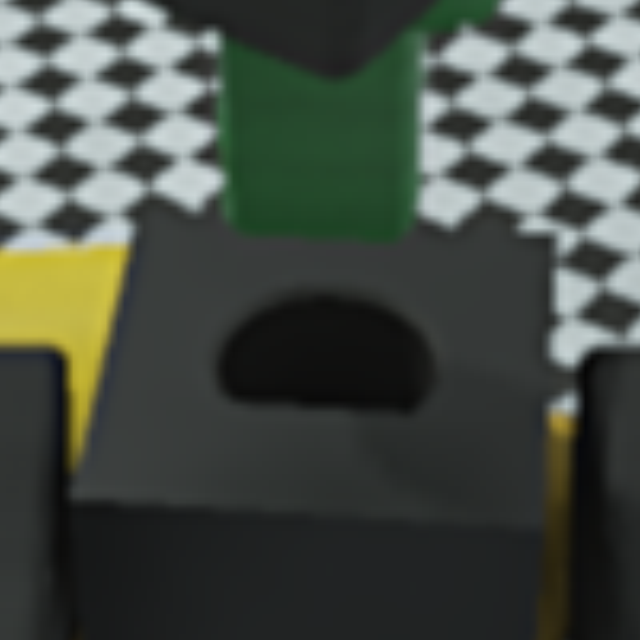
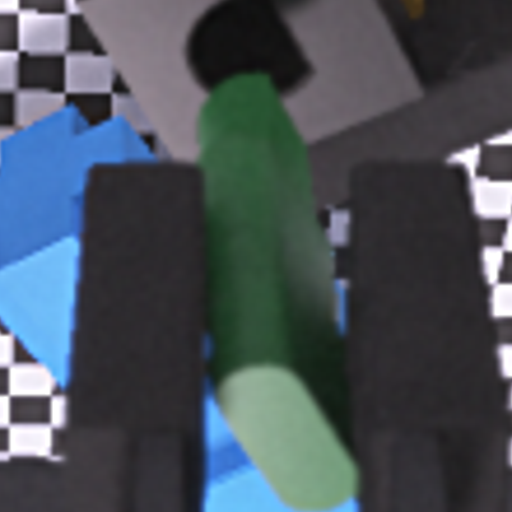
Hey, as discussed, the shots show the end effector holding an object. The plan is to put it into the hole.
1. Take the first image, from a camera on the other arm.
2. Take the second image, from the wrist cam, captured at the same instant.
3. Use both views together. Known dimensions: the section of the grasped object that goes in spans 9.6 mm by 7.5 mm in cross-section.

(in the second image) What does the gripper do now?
It's lined up and straight, so slide it straight in.
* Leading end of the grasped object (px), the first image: [320, 205]
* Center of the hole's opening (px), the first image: [326, 358]
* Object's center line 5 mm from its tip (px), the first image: [320, 120]
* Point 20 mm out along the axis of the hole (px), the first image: [327, 23]
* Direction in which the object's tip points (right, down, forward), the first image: [0.02, 0.75, 0.66]
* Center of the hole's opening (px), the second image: [253, 50]
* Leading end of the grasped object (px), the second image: [255, 118]
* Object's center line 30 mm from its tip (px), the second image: [281, 366]
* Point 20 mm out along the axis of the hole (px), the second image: [267, 195]
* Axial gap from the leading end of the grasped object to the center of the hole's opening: 9.2 mm
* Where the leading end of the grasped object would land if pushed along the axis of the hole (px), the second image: [249, 55]
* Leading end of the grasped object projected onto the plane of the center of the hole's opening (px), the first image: [320, 350]
